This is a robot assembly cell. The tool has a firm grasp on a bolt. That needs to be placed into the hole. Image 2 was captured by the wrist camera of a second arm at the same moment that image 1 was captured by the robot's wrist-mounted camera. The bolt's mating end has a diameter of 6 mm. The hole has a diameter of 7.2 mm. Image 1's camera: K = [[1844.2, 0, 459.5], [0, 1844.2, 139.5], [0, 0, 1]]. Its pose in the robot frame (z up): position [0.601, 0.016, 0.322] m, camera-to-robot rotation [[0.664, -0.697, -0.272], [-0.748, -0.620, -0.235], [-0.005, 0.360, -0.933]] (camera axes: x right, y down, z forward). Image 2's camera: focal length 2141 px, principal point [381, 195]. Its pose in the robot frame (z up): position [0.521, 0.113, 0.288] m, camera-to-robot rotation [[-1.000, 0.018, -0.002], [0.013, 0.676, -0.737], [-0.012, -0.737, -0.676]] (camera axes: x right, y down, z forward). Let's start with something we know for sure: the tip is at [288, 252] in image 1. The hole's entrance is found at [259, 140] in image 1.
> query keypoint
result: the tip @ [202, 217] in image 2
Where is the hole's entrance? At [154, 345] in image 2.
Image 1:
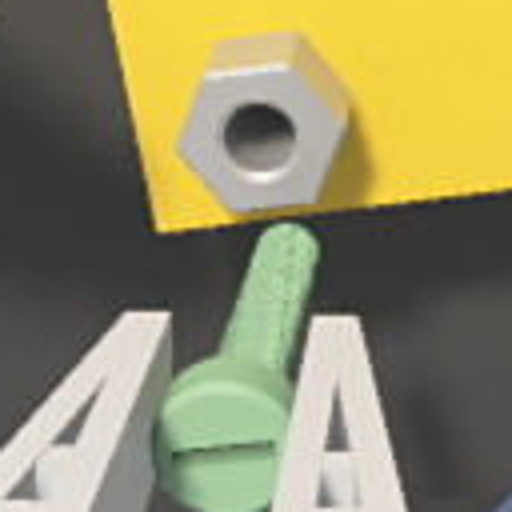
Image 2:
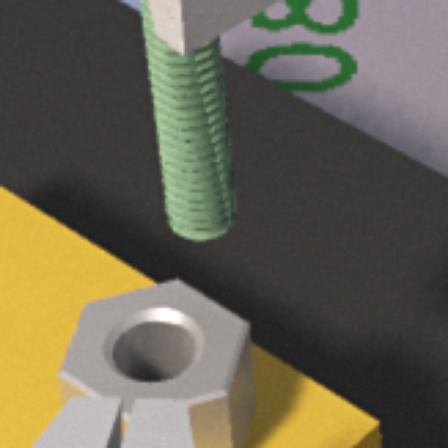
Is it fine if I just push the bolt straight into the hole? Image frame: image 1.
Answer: Not yet. Swing the bolt's back end 2.1° right, pivoting on its tip. Move the bolt 0.53 cm left and 0.73 cm toward the camera. Then push it straight in.
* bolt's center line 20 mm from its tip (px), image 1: [259, 343]
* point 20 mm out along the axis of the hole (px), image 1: [234, 224]
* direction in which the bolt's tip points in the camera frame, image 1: [0.03, -0.33, 0.94]
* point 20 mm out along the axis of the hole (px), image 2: [132, 168]
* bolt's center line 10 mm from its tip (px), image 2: [193, 131]
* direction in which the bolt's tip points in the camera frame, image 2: [0.02, 0.71, 0.71]
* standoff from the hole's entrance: 0.72 cm
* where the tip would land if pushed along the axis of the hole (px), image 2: [208, 277]
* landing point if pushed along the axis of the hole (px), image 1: [295, 221]

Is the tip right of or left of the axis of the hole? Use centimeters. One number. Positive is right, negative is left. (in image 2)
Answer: 0.52
